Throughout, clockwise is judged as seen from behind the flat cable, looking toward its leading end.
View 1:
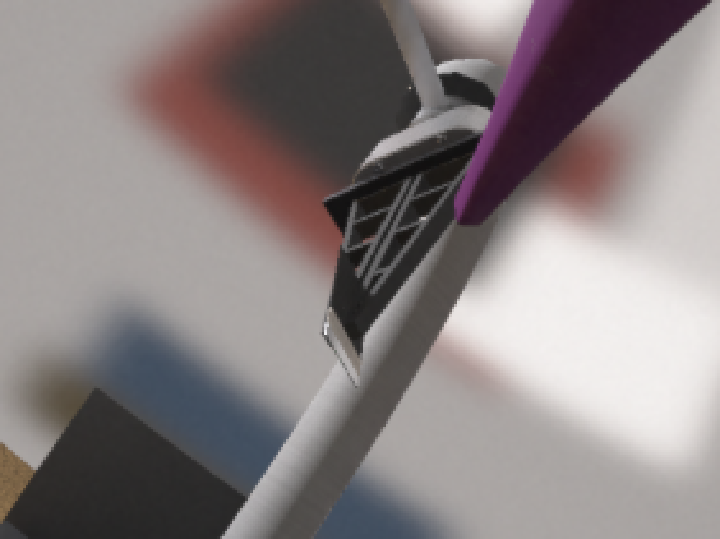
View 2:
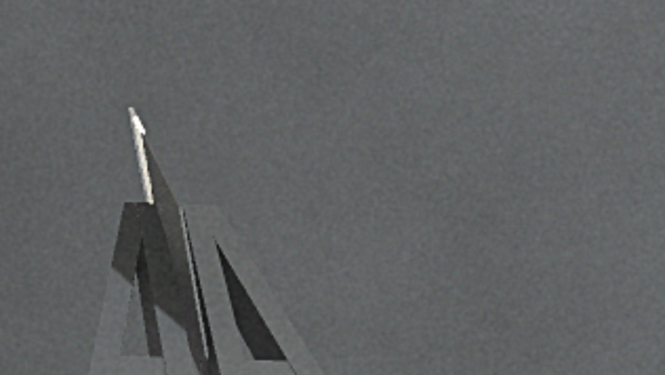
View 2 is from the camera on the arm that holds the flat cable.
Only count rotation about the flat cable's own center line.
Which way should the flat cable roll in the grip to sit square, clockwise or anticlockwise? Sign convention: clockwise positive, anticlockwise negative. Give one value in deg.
+15
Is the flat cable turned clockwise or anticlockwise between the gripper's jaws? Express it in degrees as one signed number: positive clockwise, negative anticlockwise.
-15
